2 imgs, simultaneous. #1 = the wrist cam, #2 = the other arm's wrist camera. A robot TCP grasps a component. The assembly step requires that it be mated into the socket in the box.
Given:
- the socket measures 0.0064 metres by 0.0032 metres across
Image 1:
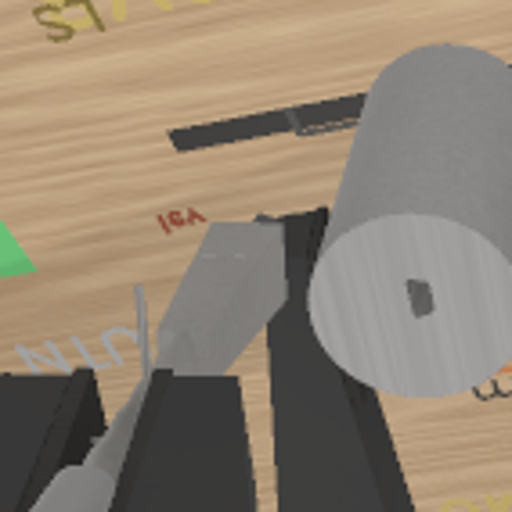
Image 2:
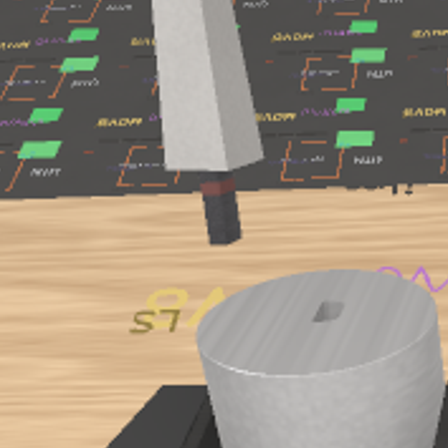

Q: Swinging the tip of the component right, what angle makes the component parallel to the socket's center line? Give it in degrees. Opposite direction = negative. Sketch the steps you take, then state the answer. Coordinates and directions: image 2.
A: Tip at [227, 241]
30 mm back along its center line: [195, 18]
If it were straight, that would be at [180, 23]
The difference has a component of 14.2 px right
At about 8.21 px/mm, that's 14.2 / 8.21 = 1.7 mm
Its tail end leans asin(1.7 / 30) = 3° that way, so its tip points left
Answer: 3
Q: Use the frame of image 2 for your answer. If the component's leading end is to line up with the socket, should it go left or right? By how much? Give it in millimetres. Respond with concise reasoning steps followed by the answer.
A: Tip at [227, 241], socket at [329, 311]
Gap along the axis ≈ 3.6 mm
Pushed straight in, it lands at [232, 264]
Its miss has a component of 86.5 px left
Scale that way ≈ 7.59 px/mm
Offset = 86.5 / 7.59 = 11.4 mm
Answer: 11.4 mm right
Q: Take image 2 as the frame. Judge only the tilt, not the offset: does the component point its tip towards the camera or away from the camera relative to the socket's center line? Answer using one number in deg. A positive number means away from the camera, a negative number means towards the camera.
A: -9
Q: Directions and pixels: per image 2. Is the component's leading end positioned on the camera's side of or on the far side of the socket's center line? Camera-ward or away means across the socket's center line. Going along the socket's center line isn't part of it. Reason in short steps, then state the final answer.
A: Image 2: tip at [227, 241], socket at [329, 311]
Image 1: tip at [268, 232], socket at [420, 297]
Let g be the gap along the axis, d the offset away from image 2's camera, and s the offset to the right in image 2
s ≈ -11.4 mm
In image 2 it looks 11.7 mm out along the axis: 0.9 g + 0.43 d + 0.02 s = 11.7
In image 1 it looks -4.8 mm out along the axis: 0.53 g - 0.65 d - 0.54 s = -4.8
Solving: g = 3.7 mm, d = 19.9 mm
Answer: Far side
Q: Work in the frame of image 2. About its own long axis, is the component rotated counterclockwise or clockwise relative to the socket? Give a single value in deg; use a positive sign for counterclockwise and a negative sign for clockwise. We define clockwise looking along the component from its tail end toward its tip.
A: -9
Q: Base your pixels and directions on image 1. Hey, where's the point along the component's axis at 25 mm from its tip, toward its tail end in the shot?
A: [222, 301]
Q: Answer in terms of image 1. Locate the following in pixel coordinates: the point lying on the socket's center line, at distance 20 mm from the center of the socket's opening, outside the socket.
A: [405, 378]
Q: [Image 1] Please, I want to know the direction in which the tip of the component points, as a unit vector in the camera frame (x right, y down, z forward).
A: [0.06, -0.42, 0.90]
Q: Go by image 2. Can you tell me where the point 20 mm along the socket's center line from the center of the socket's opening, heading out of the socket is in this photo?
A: [305, 165]
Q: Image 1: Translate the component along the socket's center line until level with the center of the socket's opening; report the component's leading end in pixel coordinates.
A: [273, 219]
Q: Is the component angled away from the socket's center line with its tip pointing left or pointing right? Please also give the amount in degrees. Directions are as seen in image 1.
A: 4° right
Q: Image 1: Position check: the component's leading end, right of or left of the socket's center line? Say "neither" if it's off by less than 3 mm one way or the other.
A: Left
